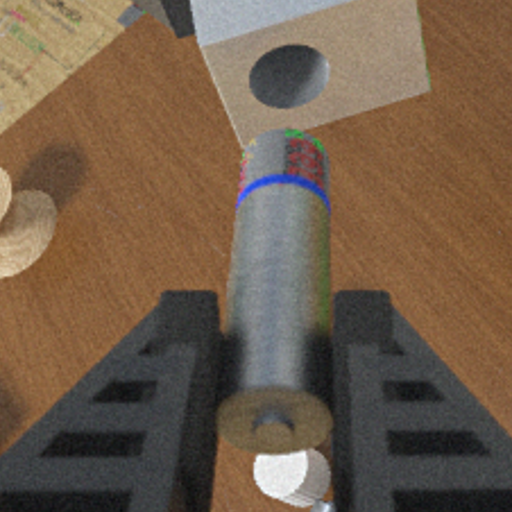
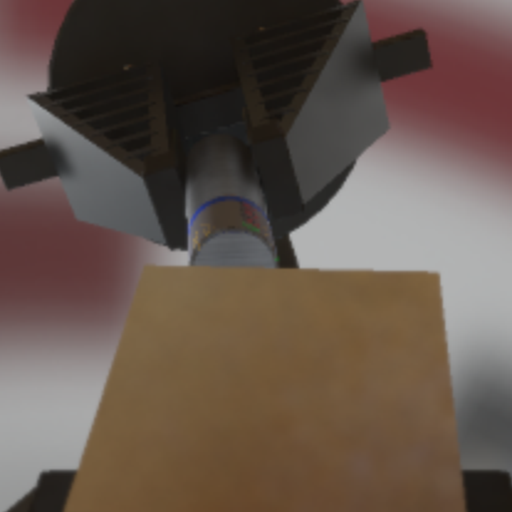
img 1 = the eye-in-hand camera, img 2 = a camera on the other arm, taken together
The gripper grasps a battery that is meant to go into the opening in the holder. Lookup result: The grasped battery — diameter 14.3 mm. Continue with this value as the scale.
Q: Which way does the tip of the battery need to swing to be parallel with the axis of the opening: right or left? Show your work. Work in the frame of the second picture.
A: Tip at [234, 269]
50 mm back along its center line: [220, 167]
If it were straight, that would be at [261, 127]
The difference has a component of 34.2 px left
At about 4.94 px/mm, that's 34.2 / 4.94 = 6.9 mm
Its tail end leans asin(6.9 / 50) = 8° that way, so its tip points right
Answer: Left

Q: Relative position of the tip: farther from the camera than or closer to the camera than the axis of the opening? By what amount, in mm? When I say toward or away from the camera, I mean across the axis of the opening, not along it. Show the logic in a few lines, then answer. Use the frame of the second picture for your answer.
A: Tip at [234, 269], opening at [248, 349]
Gap along the axis ≈ 21.1 mm
Pushed straight in, it lands at [218, 354]
Its miss has a component of 9.9 px farther from the camera
Scale that way ≈ 5.43 px/mm
Offset = 9.9 / 5.43 = 1.8 mm
Answer: 1.8 mm farther

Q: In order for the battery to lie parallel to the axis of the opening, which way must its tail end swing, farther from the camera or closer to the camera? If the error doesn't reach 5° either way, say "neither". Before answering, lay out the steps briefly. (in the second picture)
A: Tip at [234, 269]
50 mm back along its center line: [220, 167]
If it were straight, that would be at [261, 127]
The difference has a component of 43.1 px farther from the camera
At about 4.43 px/mm, that's 43.1 / 4.43 = 9.7 mm
Its tail end leans asin(9.7 / 50) = 11° that way, so its tip points closer to the camera
Answer: Closer

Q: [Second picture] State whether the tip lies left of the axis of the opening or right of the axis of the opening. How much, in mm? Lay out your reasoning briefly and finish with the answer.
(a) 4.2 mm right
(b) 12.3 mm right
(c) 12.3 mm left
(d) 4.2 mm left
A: Tip at [234, 269], opening at [248, 349]
Gap along the axis ≈ 21.1 mm
Pushed straight in, it lands at [218, 354]
Its miss has a component of 29.6 px left
Scale that way ≈ 7.11 px/mm
Offset = 29.6 / 7.11 = 4.2 mm
Answer: d
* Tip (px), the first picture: [285, 162]
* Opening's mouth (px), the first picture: [289, 77]
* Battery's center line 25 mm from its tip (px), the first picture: [280, 271]
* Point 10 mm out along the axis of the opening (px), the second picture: [255, 307]
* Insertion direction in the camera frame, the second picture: [-0.04, 0.62, -0.78]
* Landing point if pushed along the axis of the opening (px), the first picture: [264, 80]

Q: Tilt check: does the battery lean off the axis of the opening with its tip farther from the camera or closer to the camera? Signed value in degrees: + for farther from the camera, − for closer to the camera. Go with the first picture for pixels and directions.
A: 9

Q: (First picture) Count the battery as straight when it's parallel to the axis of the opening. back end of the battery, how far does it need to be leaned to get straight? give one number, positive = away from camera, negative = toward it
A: +9°

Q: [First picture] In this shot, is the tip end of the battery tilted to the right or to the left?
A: It's tilted to the right.
